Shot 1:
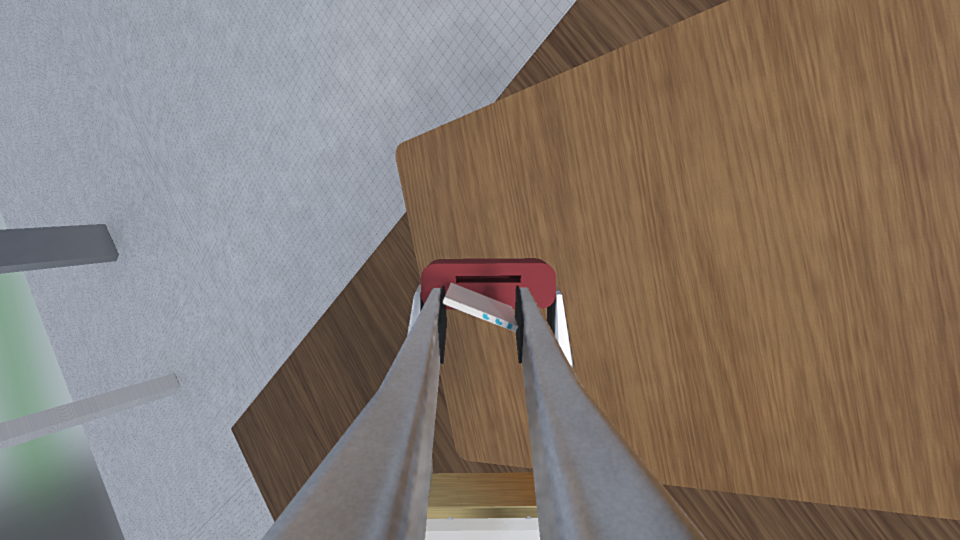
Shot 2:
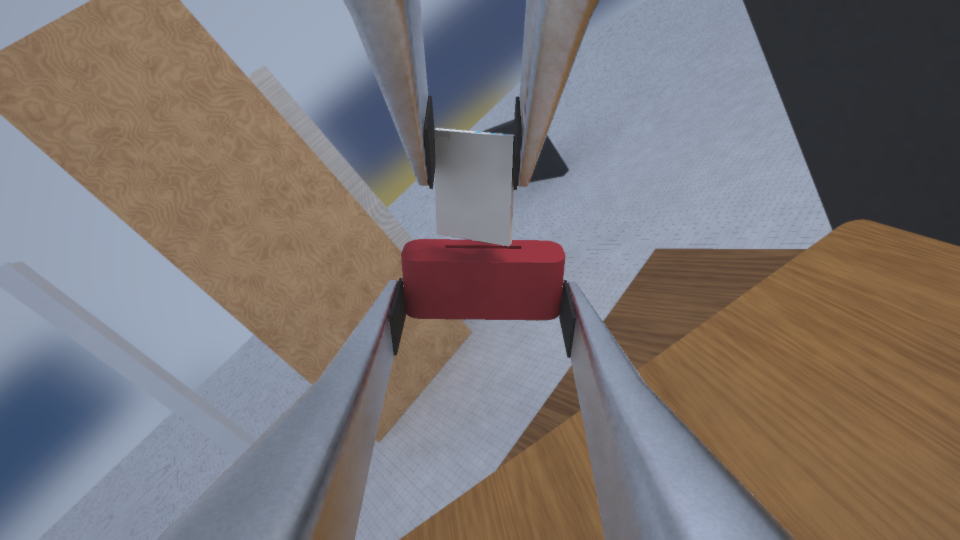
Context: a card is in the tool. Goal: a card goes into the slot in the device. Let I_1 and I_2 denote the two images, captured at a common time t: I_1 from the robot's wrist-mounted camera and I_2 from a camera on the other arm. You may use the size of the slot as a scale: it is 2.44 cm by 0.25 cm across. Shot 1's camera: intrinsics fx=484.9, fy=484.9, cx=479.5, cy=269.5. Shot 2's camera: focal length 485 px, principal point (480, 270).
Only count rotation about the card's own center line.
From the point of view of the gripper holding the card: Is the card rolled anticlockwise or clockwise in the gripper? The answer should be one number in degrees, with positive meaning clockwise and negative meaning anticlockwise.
+22.2

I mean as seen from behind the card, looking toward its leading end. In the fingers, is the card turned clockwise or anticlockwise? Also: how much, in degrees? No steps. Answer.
22.2 deg clockwise
